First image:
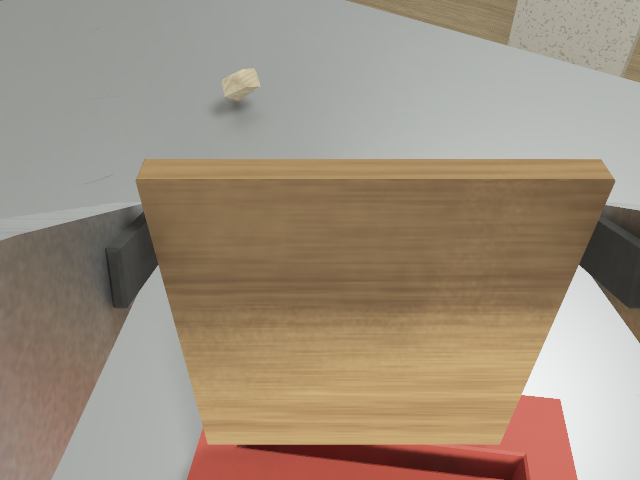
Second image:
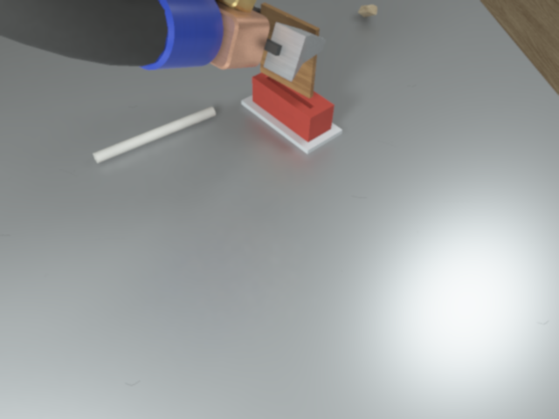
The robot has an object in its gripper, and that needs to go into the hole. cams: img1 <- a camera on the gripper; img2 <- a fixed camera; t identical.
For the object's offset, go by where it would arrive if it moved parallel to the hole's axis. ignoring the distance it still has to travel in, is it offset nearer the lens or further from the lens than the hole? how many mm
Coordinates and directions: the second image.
further from the lens, 5.2 mm

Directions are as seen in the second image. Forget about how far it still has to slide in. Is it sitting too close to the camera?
No

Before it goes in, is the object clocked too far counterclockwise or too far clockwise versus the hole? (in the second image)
counterclockwise

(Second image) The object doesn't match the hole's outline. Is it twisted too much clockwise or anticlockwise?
anticlockwise
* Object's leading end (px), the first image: (353, 433)
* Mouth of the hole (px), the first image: (379, 450)
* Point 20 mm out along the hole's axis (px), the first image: (385, 406)
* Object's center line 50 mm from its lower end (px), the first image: (364, 295)
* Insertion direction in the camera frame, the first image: [0.00, 0.74, 0.67]
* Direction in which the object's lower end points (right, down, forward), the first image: [0.00, 0.74, 0.67]
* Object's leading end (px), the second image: (286, 83)
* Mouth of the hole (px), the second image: (289, 91)
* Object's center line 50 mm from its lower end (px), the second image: (288, 41)
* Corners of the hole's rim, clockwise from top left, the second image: (265, 77), (270, 74), (314, 105), (310, 108)
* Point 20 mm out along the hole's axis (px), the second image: (290, 75)
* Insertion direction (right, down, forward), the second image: [-0.04, 0.66, 0.75]
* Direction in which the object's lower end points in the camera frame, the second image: [-0.04, 0.66, 0.75]
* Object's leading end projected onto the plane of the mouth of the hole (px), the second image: (285, 87)
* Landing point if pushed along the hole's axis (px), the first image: (352, 444)

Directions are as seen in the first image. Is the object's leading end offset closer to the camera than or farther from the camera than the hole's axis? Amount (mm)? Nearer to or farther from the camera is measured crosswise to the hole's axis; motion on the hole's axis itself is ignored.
Farther, 0.4 mm
